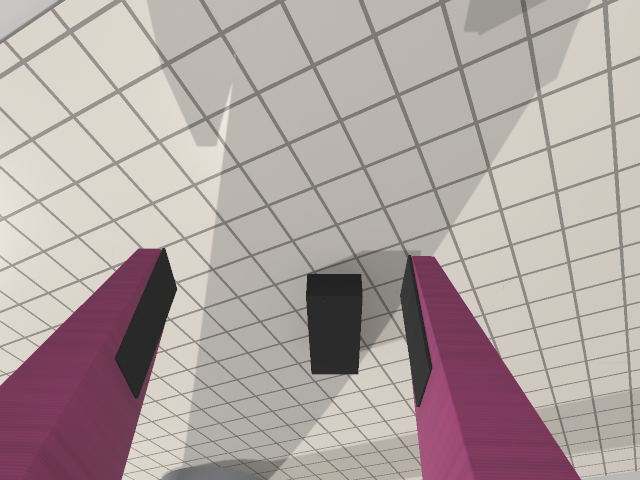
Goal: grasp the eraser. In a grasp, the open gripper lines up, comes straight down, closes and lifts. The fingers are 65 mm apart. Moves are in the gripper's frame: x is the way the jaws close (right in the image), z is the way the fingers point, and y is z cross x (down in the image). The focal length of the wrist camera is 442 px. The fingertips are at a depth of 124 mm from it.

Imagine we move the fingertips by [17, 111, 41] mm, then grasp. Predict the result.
It's held firmly, and lifts cleanly.
